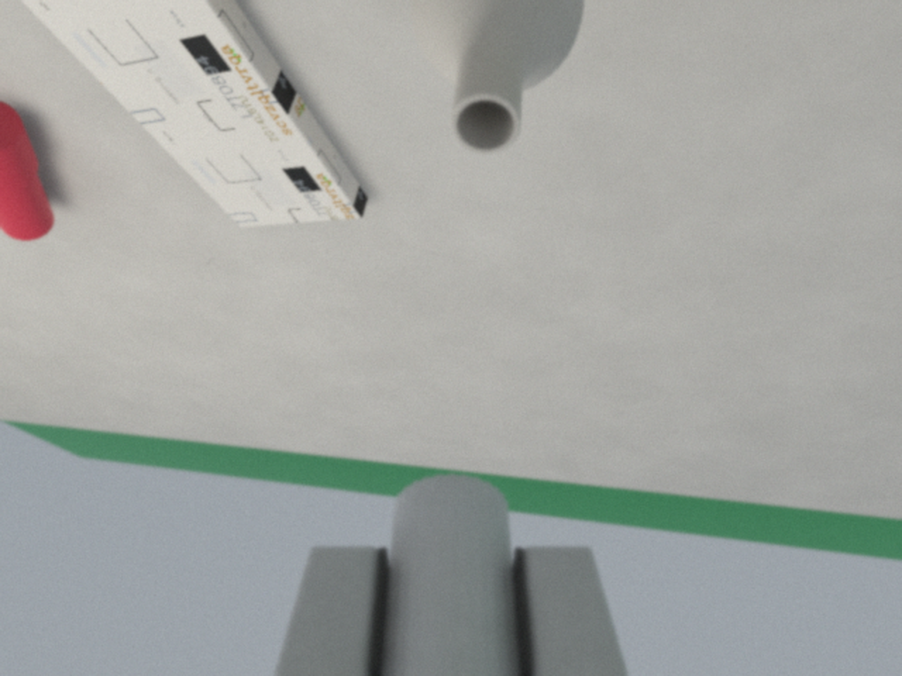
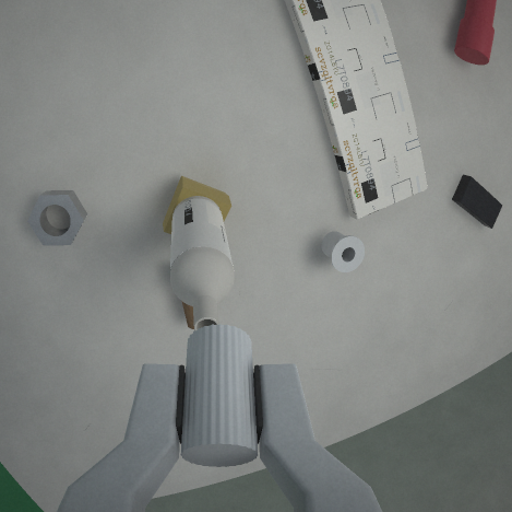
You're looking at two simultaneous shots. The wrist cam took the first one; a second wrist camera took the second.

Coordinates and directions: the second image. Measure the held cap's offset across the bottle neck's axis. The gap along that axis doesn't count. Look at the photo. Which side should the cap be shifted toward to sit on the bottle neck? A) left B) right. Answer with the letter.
A
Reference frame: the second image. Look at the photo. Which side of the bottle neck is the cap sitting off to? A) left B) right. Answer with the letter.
B
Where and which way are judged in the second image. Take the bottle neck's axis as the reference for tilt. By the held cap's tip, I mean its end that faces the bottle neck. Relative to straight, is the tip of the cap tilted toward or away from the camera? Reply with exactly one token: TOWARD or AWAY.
TOWARD
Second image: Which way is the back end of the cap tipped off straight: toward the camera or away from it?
The back end is tipped away from the camera.
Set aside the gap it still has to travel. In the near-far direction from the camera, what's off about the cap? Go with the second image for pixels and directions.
It's too near the camera.
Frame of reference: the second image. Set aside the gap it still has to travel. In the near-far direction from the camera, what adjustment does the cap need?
Move it farther from the camera.
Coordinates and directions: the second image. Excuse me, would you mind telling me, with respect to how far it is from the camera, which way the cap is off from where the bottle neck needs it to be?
Too near the camera
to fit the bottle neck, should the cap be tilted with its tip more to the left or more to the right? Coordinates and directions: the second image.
left
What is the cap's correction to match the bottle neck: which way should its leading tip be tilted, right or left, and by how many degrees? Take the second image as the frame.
Left, 6 degrees
